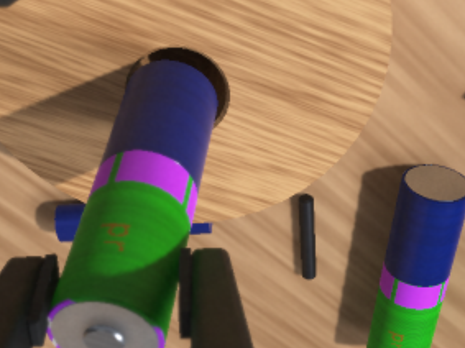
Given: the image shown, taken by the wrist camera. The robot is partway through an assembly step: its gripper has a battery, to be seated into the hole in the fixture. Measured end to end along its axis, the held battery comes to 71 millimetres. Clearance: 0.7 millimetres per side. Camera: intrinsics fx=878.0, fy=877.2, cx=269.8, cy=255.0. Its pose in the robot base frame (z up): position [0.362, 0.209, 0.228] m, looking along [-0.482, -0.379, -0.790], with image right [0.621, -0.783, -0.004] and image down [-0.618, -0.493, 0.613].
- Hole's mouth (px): (177, 94)
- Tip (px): (172, 98)
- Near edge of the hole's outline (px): (186, 50)
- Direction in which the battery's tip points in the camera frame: [0.09, -0.72, 0.69]
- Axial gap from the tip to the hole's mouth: 2 mm
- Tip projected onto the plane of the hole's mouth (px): (173, 94)
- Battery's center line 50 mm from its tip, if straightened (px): (147, 226)
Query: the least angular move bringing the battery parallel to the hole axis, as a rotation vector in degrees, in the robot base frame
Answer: [-1, 10, 0]
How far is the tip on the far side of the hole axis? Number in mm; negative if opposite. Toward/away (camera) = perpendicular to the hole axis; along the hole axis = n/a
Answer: 0
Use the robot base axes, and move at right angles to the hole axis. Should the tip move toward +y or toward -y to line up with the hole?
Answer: -y
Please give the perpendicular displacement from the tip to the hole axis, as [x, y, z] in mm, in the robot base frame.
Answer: [0.8, -0.8, 0.0]
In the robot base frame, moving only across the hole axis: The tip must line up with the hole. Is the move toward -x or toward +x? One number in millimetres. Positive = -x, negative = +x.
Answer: -1
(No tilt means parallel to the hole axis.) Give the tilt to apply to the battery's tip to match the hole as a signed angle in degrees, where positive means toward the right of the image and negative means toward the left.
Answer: -3°
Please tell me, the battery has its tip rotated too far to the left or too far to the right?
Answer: Too far to the right.
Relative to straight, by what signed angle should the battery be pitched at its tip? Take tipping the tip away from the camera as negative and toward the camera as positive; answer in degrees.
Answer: -9°
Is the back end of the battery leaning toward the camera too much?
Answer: No
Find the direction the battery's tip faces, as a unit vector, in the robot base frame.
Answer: [0.17, 0.02, -0.99]
